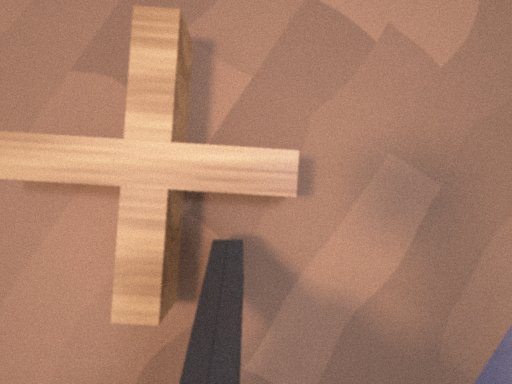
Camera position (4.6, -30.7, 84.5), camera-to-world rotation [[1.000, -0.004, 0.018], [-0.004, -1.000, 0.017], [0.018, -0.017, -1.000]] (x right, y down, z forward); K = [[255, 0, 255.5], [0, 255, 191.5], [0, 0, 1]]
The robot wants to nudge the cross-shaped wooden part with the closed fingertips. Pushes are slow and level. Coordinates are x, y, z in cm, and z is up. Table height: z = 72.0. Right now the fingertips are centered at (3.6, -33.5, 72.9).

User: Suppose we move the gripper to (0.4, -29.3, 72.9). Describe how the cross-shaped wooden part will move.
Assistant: It slides along with almost no turn.

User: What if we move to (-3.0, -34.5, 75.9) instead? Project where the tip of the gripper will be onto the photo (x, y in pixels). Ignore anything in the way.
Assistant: (21, 312)

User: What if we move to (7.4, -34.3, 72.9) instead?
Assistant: (311, 275)

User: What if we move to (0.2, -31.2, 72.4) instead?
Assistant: (157, 208)

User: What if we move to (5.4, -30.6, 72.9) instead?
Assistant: (267, 194)
